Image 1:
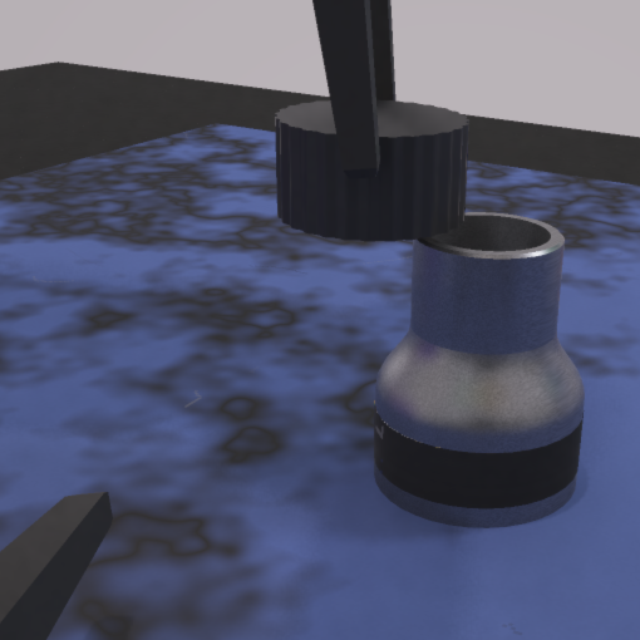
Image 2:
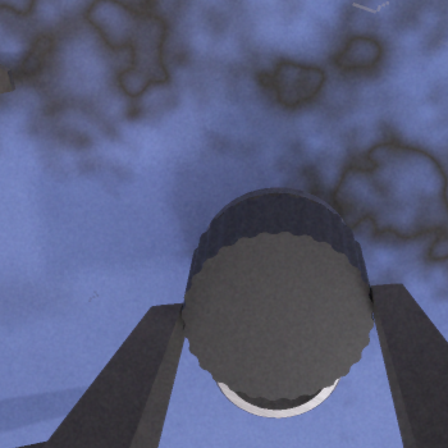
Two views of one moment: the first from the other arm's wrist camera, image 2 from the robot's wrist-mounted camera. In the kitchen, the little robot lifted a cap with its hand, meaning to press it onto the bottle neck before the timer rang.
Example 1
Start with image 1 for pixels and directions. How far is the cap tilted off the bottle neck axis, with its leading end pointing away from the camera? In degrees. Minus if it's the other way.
0

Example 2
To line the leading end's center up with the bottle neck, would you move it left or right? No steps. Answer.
right

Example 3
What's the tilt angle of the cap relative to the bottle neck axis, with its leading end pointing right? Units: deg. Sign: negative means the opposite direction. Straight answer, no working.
0

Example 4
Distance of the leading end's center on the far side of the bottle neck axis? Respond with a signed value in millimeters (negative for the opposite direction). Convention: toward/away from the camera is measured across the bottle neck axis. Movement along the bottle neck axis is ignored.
+2.7

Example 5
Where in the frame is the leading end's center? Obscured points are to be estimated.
(371, 213)

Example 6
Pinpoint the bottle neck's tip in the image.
(488, 232)

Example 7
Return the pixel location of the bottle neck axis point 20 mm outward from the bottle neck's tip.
(495, 117)

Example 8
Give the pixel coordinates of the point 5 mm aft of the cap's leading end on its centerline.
(371, 185)

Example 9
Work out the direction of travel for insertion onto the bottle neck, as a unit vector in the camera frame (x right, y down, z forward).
[-0.04, 0.92, 0.40]

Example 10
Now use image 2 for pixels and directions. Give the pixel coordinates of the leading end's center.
(278, 274)

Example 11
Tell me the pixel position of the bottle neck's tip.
(278, 364)

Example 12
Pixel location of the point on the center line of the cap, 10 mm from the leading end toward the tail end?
(278, 300)

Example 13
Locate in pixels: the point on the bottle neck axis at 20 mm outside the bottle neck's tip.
(277, 425)

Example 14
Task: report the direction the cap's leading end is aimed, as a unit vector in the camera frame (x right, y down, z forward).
[-0.06, -0.38, 0.93]

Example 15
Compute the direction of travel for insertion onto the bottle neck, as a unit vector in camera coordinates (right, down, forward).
[-0.06, -0.38, 0.93]

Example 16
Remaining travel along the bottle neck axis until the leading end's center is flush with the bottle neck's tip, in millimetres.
1.7 mm

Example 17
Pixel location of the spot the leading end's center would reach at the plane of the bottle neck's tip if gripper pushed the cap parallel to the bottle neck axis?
(278, 270)

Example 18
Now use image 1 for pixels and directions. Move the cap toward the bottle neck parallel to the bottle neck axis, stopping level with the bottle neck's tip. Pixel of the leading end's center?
(371, 223)
